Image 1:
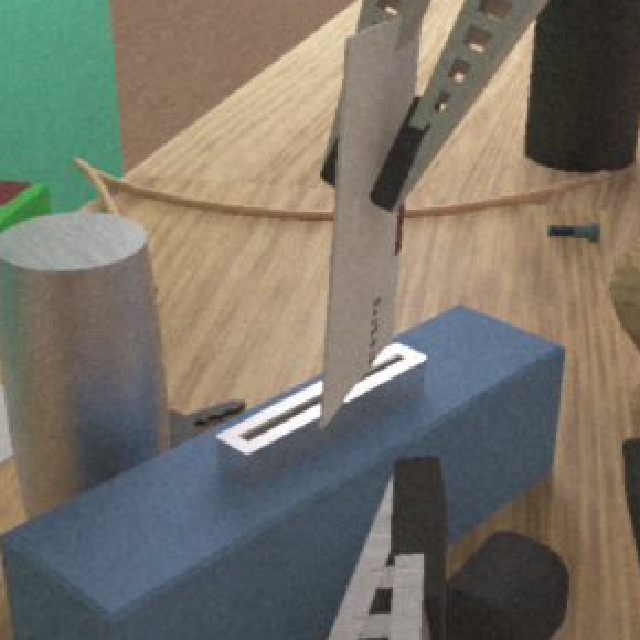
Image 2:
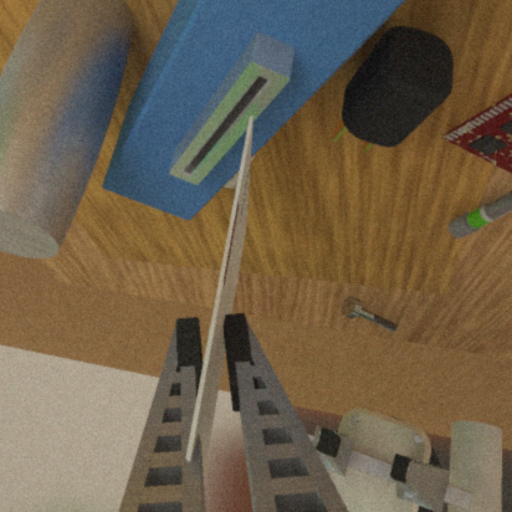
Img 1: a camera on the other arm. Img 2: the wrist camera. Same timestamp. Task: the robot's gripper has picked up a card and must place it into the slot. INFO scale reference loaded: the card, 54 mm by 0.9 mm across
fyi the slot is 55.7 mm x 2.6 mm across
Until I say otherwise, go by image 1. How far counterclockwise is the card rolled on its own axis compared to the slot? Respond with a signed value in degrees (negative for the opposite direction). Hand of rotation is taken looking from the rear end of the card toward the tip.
25
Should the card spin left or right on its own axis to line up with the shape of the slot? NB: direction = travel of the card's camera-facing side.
left
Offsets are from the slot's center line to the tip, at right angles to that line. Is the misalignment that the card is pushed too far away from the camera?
No
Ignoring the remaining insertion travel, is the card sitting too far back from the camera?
No.
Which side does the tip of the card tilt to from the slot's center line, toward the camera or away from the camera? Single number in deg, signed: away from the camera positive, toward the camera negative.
-4
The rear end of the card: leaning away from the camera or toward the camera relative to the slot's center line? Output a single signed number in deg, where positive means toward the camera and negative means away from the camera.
-4
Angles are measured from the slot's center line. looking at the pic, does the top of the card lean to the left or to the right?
right
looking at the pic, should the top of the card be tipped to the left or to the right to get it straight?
left
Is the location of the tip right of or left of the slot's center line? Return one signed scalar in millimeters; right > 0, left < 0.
8
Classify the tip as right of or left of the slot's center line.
right
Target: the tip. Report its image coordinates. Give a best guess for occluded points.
(358, 380)
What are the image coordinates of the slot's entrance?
(328, 394)
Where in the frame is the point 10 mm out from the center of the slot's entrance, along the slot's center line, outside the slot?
(328, 359)
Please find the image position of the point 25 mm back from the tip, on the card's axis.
(366, 284)
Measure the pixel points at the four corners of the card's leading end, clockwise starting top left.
(387, 341), (391, 341), (324, 427), (320, 426)
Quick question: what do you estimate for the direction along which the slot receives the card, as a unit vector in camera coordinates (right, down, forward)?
[-0.05, 0.89, 0.45]
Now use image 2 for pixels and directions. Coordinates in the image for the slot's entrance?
(219, 134)
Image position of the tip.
(247, 179)
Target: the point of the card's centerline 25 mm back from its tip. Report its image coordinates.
(235, 251)
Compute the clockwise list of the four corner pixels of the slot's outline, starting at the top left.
(258, 78), (267, 82), (190, 175), (183, 173)
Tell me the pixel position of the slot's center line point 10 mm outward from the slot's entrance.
(212, 162)
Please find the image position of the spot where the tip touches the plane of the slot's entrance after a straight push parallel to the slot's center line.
(253, 152)
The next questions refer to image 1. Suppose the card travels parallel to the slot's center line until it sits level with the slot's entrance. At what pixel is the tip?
(358, 414)
